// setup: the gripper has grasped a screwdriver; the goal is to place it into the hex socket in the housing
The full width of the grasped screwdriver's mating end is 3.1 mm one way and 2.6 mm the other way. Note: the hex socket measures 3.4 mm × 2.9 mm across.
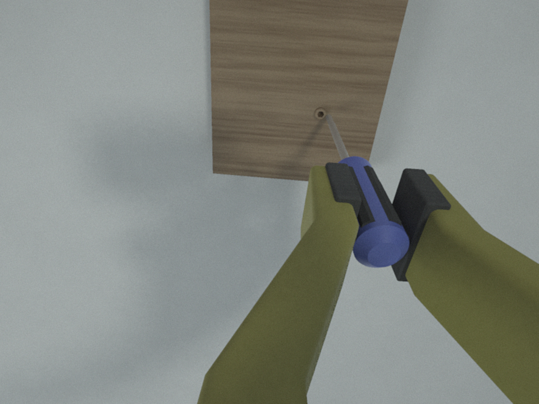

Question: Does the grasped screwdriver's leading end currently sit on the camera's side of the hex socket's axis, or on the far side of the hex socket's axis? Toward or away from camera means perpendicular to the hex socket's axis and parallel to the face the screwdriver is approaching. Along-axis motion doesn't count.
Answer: Far side
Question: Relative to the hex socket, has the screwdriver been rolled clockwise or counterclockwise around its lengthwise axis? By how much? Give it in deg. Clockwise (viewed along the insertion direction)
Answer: Hard to tell from this view: somewhere between 34° clockwise and 5° counterclockwise. A closer look or another angle would help.
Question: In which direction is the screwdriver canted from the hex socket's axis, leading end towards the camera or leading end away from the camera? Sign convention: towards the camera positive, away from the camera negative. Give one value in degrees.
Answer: +1
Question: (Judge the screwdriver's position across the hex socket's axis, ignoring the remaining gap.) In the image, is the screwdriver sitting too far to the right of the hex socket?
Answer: Yes
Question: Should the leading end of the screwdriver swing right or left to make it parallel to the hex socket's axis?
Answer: Right
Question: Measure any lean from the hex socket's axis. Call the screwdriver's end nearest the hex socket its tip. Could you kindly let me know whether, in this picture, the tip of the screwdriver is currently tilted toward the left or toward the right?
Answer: The tip is tilted toward the left.
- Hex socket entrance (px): (320, 114)
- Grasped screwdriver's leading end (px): (328, 117)
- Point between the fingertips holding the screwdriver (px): (365, 204)
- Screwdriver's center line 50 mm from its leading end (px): (348, 166)
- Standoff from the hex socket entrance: 3 mm
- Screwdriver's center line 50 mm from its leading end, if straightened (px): (341, 166)
